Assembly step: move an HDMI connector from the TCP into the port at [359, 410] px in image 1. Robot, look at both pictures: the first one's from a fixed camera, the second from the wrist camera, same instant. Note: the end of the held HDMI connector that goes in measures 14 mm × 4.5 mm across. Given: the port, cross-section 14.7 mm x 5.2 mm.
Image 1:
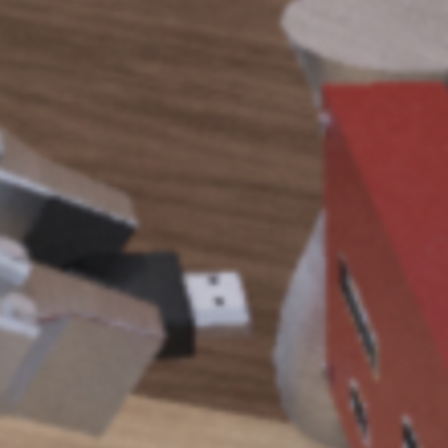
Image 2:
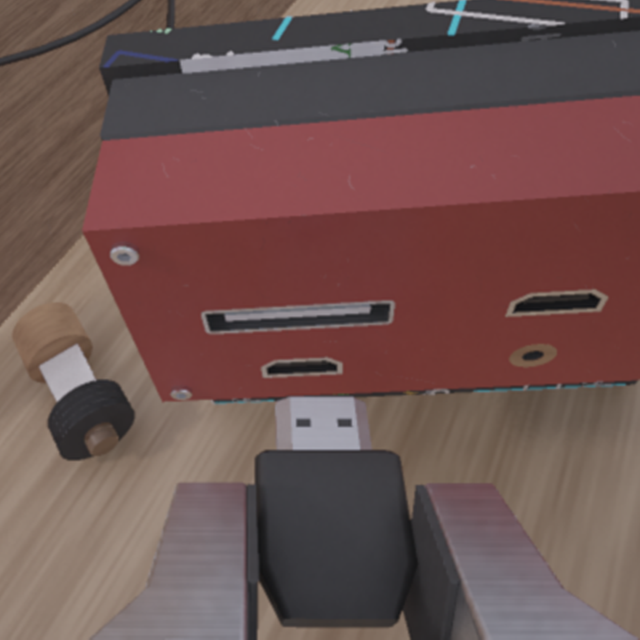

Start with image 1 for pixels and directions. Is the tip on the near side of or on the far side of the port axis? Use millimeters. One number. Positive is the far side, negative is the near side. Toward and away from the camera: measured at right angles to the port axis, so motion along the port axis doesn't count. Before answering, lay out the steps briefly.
Image 1: tip at [243, 300], port at [359, 410]
Image 2: tip at [320, 402], port at [301, 367]
Let g be the gap along the axis, d the offset away from image 1's camera, and s the offset downward in image 1
s ≈ -20.0 mm
In image 1 it looks 16.6 mm out along the axis: 0.99 g + 0.15 d = 16.6
In image 2 it looks 2.5 mm across the axis (right is positive): -0.87 d + 0.5 s = 2.5
Solving: g = 18.9 mm, d = -14.4 mm
=> -14.4
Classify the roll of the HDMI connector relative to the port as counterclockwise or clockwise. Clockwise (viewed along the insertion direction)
Clockwise
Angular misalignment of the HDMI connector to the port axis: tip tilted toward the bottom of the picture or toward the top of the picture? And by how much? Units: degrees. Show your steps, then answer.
Tip at [243, 300]
10 mm back along its center line: [179, 304]
If it were straight, that would be at [179, 304]
The difference has a component of 0.0 px toward the top of the picture
At about 6.09 px/mm, that's 0.0 / 6.09 = 0.0 mm
Its tail end leans asin(0.0 / 10) = 0° that way
=> 0°
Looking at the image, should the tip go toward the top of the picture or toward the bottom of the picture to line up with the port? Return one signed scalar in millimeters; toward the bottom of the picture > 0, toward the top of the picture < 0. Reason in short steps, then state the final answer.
Tip at [243, 300], port at [359, 410]
Gap along the axis ≈ 19.1 mm
Pushed straight in, it lands at [361, 293]
Its miss has a component of 116.4 px toward the top of the picture
Scale that way ≈ 5.82 px/mm
Offset = 116.4 / 5.82 = 20.0 mm
=> 20.0
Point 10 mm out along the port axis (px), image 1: [300, 415]
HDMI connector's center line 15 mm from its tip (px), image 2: [328, 503]
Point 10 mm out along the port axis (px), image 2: [304, 413]
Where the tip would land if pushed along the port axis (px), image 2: [311, 300]
